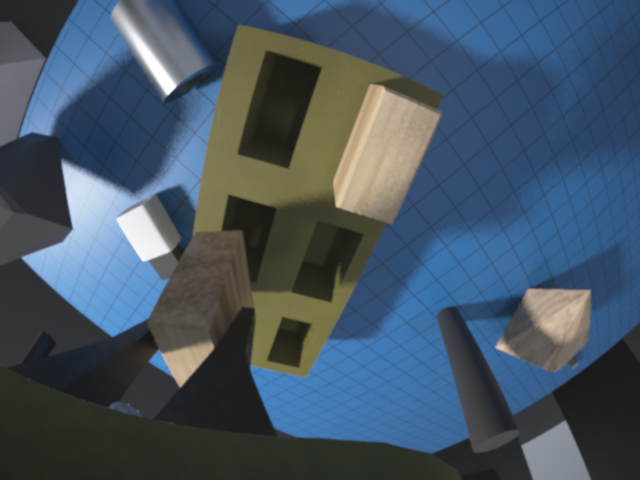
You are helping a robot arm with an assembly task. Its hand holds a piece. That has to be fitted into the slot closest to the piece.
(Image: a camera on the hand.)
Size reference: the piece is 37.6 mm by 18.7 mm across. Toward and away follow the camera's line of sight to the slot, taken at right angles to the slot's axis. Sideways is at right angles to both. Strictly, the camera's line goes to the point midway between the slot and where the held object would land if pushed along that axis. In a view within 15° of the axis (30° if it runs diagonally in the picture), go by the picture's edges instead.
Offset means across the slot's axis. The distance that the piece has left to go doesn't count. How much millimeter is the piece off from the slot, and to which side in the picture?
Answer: 2 mm to the left
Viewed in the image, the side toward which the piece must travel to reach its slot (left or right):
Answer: Right
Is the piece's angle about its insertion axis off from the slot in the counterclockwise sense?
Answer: Yes.
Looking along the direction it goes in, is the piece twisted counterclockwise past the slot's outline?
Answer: Yes.
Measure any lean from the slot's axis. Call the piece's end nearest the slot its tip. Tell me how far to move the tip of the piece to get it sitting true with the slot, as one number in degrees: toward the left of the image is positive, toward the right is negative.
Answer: -2°
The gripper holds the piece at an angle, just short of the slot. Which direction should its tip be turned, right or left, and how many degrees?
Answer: Right, 2 degrees
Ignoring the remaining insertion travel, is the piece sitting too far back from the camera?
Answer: Yes.
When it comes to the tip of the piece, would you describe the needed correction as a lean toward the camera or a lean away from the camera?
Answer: Toward
